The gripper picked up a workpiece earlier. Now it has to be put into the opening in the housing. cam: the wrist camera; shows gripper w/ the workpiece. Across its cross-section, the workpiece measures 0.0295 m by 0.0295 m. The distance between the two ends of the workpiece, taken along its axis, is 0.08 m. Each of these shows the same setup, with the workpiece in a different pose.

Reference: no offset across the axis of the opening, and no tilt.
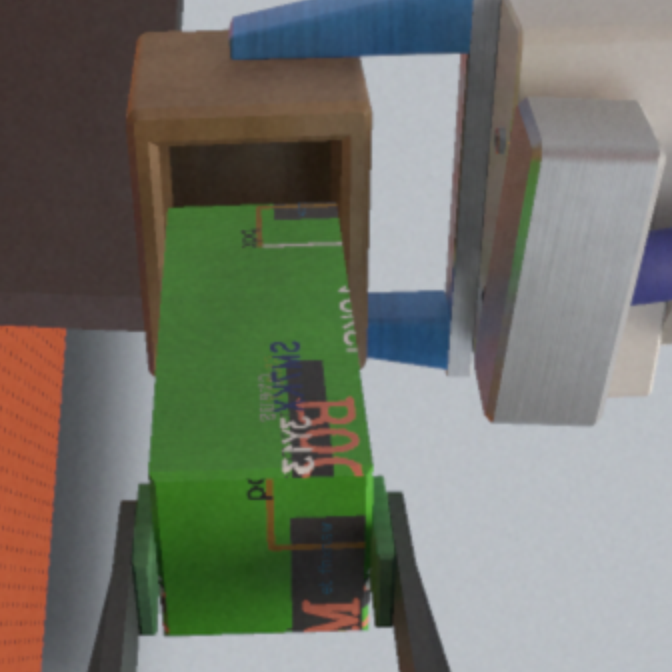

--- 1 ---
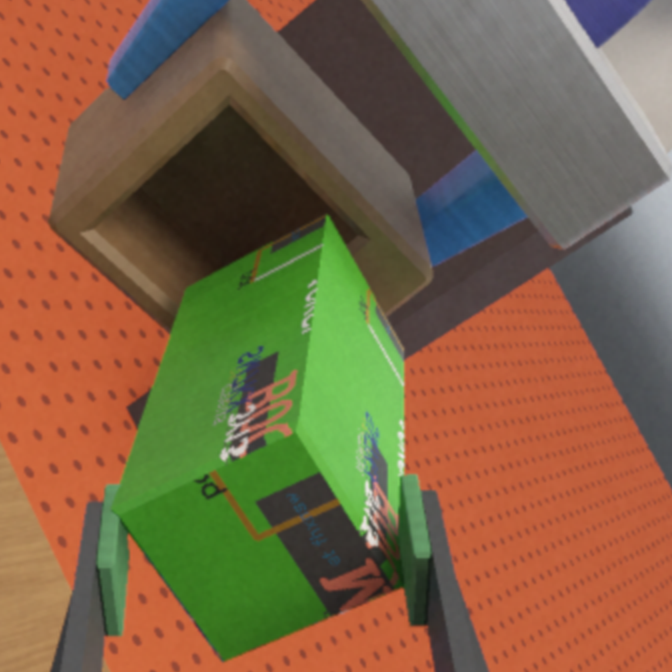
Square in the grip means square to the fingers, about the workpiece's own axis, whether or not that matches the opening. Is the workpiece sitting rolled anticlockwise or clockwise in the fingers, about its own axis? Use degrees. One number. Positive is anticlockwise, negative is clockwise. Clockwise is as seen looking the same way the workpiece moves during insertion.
+29
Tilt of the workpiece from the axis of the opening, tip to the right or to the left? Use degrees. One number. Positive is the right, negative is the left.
+6
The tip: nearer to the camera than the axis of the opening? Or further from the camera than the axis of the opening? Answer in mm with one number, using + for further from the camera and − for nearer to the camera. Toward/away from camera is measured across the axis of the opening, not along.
+14
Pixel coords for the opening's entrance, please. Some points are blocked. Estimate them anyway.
(226, 236)

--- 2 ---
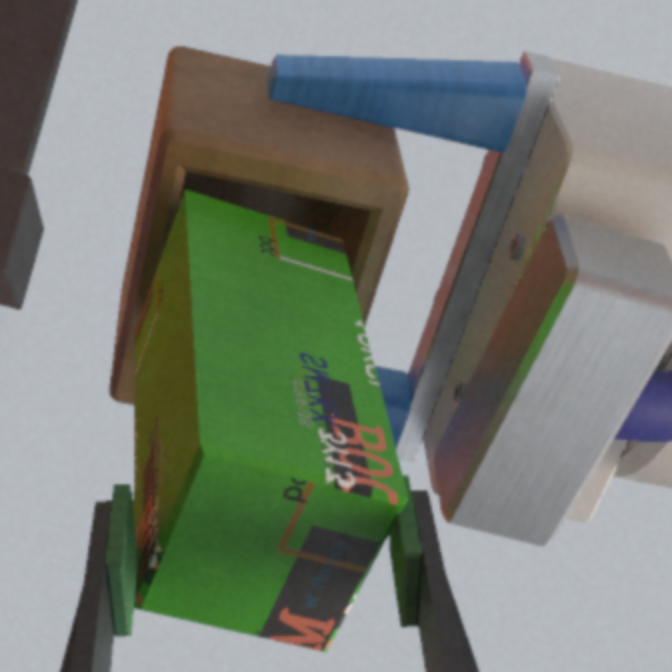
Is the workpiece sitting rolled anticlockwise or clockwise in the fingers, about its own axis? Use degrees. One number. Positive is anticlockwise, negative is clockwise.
-22
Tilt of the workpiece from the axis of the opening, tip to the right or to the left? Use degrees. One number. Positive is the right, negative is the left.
-3
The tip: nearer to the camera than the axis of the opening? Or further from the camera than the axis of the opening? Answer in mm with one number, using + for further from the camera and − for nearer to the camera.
-1
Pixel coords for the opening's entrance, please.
(257, 278)

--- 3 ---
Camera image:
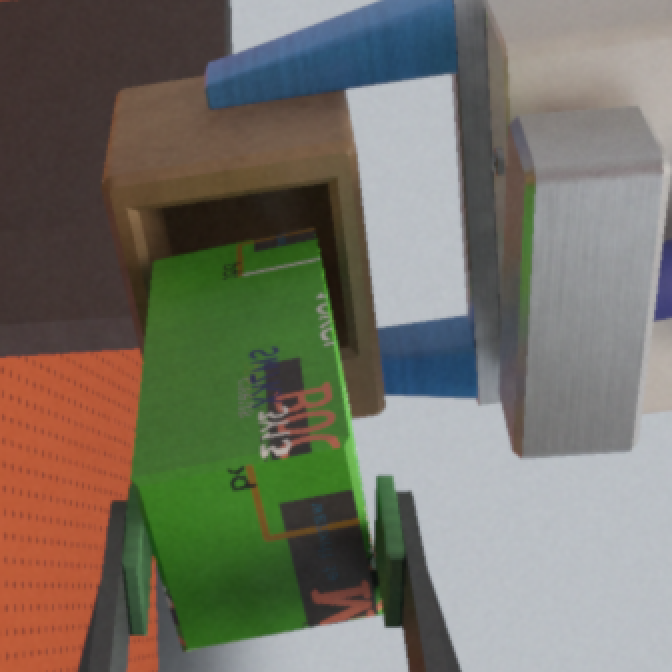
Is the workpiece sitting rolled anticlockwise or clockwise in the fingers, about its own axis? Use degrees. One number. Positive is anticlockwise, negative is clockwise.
+10
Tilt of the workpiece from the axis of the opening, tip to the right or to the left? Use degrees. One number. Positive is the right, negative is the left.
-1
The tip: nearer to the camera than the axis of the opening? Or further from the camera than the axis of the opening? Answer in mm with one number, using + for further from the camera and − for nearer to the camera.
+5
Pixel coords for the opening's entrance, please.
(247, 285)

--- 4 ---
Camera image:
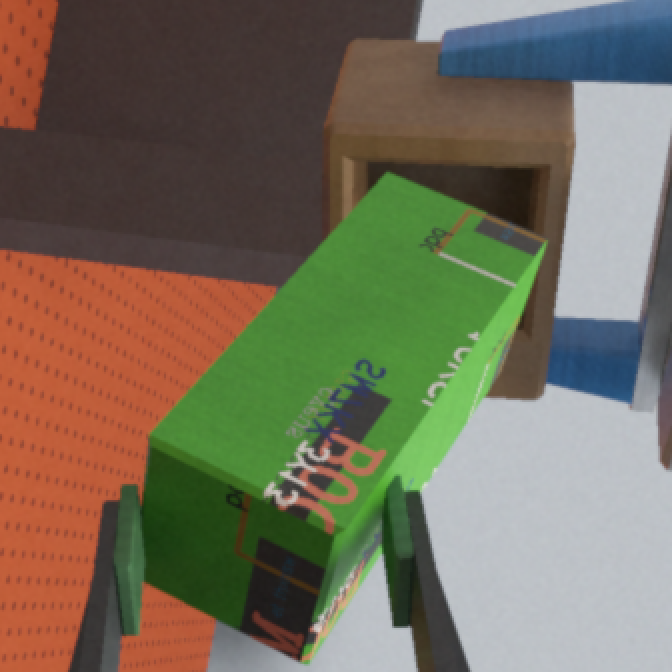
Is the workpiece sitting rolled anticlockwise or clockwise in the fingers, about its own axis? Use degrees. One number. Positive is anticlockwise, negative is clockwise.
-11
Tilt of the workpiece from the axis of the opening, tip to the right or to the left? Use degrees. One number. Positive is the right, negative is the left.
+19
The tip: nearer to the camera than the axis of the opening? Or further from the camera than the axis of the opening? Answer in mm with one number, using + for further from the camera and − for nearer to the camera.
-8
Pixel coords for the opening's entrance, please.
(440, 252)

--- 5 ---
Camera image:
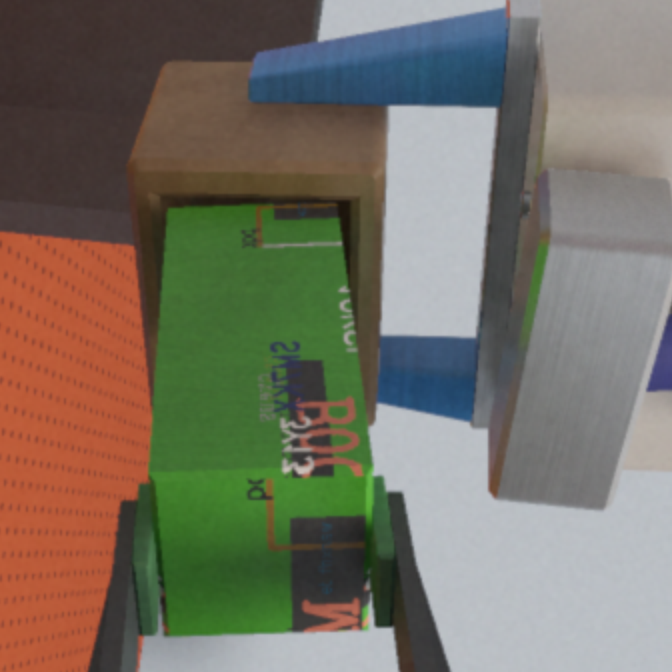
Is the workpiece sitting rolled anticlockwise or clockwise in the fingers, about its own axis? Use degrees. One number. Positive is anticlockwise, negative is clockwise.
0
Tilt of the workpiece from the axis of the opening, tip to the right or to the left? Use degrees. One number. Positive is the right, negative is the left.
-6
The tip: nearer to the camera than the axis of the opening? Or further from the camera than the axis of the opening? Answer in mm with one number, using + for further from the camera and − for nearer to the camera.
-3
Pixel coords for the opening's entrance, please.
(257, 285)

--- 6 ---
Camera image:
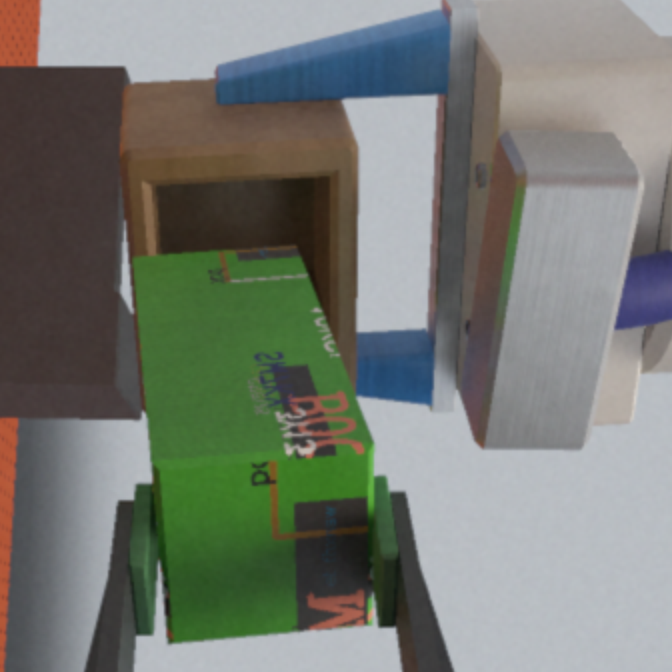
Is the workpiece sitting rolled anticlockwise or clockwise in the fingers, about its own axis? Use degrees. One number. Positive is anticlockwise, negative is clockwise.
0
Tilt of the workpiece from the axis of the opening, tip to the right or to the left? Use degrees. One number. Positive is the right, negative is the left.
-3
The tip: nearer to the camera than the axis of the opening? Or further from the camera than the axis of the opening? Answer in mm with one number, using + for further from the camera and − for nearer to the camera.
+2
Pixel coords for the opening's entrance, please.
(244, 267)

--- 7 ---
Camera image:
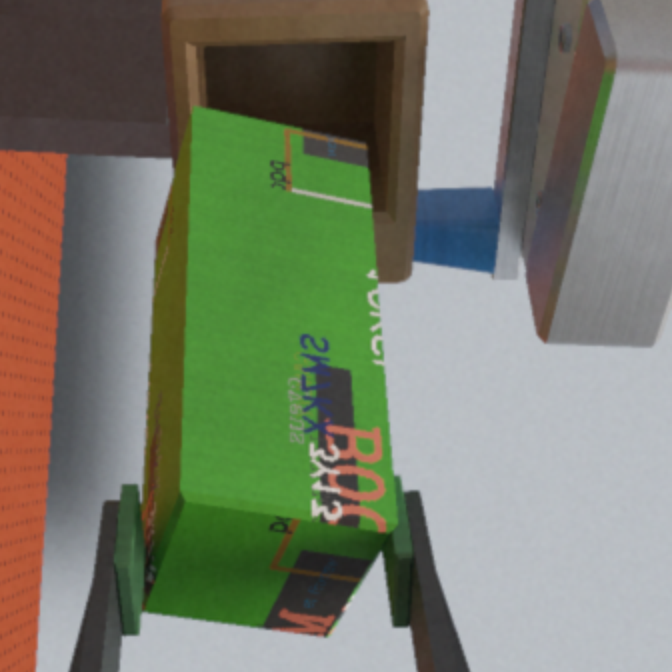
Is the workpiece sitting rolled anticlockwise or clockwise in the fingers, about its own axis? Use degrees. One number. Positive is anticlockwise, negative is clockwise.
-16
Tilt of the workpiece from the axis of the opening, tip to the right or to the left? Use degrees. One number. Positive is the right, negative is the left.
+1
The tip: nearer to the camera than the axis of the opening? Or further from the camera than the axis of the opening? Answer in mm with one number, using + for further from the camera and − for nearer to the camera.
0
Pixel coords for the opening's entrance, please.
(296, 137)
